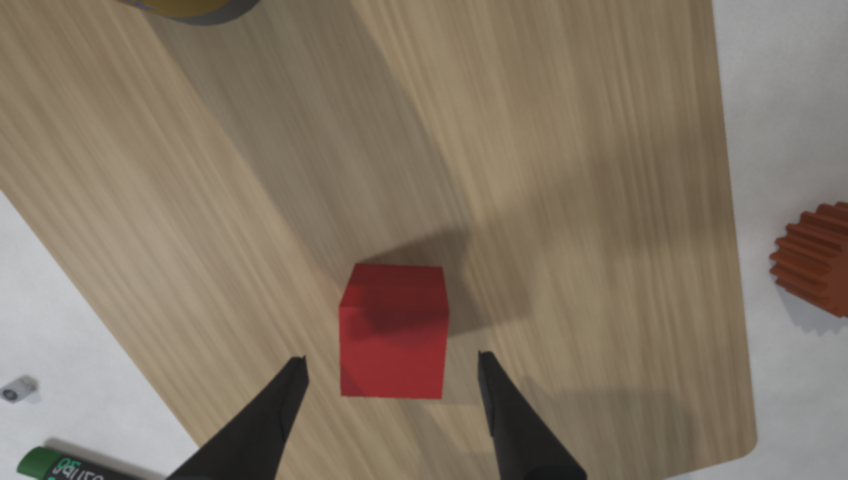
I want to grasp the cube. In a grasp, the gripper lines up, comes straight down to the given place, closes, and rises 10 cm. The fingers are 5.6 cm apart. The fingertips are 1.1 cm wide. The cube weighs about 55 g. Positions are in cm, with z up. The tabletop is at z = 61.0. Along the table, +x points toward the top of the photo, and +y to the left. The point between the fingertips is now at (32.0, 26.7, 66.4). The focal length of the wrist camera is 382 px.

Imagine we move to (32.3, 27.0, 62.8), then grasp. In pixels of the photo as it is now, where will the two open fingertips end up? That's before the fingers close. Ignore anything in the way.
(321, 306) and (456, 302)

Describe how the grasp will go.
It's held firmly, and lifts cleanly.

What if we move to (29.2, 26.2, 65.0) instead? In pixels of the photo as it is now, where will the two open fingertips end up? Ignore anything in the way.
(336, 403) and (479, 399)
